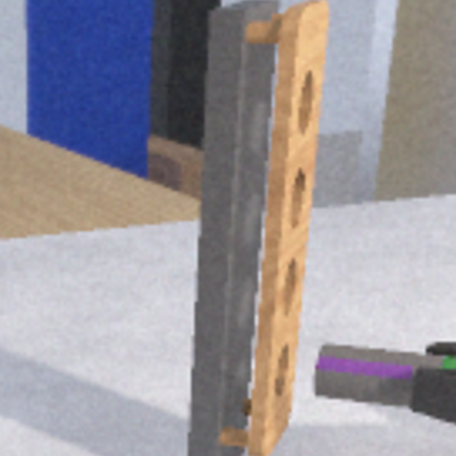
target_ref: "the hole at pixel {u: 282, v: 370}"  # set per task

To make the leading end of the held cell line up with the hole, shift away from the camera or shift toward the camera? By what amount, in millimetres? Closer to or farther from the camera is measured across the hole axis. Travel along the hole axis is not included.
Unclear from this view: probably between 1 mm toward and 19 mm away. A closer look or another angle would help.

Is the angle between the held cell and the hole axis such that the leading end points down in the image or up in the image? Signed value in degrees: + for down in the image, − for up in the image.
0
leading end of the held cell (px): (318, 369)
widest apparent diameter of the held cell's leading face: 54 px
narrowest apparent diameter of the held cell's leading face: 9 px
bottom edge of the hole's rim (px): (277, 397)
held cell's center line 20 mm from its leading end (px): (397, 378)
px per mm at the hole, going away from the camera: 0.7
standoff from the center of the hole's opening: 11 mm
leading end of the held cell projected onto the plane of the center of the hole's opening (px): (276, 365)
